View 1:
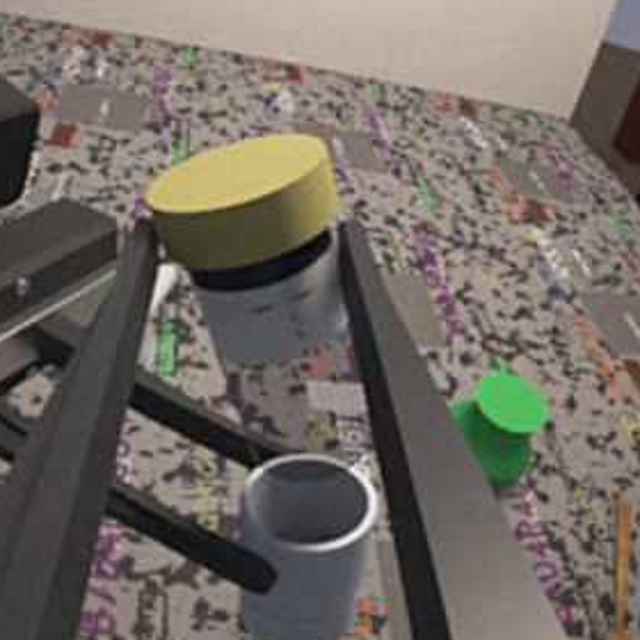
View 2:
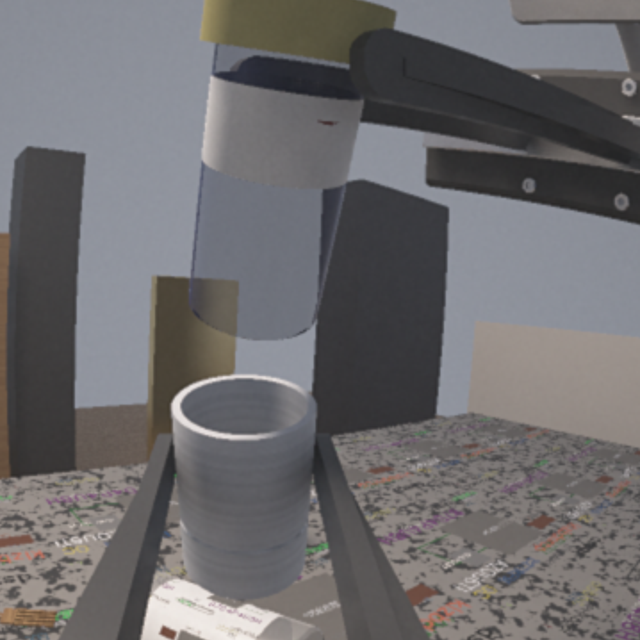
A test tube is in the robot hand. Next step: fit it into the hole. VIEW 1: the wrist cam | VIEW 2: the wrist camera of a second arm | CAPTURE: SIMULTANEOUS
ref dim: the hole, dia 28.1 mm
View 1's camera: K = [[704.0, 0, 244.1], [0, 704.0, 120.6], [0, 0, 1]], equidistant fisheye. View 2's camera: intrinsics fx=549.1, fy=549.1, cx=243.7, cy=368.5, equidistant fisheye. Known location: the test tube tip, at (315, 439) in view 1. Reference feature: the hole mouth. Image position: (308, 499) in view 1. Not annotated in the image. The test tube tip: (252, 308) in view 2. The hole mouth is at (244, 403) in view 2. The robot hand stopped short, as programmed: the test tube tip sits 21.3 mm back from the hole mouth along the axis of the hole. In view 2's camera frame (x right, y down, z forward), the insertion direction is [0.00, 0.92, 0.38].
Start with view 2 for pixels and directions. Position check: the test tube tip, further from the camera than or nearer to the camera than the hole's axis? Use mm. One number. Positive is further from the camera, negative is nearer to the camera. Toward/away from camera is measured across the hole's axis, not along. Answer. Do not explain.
1.3

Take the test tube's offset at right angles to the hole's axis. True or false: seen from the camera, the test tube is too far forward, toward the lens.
False

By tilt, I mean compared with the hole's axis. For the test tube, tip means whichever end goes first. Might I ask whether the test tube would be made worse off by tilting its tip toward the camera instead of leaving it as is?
No

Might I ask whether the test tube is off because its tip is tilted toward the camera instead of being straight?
No

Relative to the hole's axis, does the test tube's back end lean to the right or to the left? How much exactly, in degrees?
Right, 7°

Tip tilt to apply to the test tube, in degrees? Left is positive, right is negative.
-7°

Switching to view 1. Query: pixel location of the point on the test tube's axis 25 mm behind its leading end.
(287, 346)

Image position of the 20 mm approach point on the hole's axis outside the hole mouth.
(313, 437)

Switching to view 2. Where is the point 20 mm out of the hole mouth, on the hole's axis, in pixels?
(244, 316)

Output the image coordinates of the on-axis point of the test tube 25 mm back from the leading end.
(270, 193)

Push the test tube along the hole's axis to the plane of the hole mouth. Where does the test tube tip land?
(251, 401)

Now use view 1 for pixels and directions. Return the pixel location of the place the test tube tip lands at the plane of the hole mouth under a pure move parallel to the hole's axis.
(309, 506)
